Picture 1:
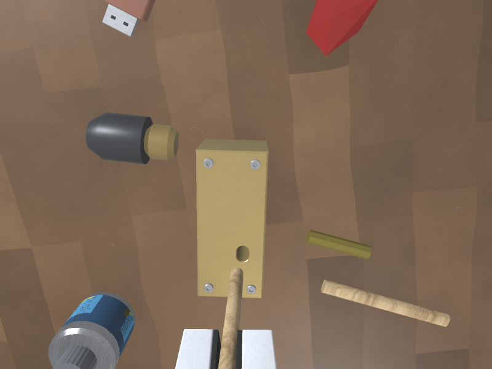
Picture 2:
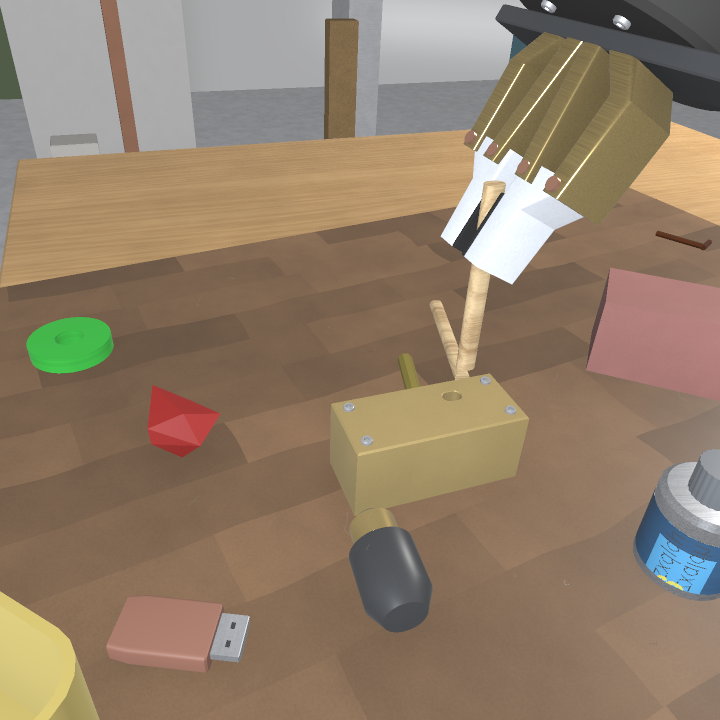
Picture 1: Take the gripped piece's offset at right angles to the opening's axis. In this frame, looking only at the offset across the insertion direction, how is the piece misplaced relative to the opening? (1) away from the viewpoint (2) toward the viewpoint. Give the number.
1
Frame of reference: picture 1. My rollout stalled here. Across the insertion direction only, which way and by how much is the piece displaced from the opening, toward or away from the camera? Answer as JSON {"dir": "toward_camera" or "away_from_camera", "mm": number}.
{"dir": "away_from_camera", "mm": 2.9}
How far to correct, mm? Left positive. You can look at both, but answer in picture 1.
-1.6 mm
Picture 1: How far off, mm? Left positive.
1.6 mm
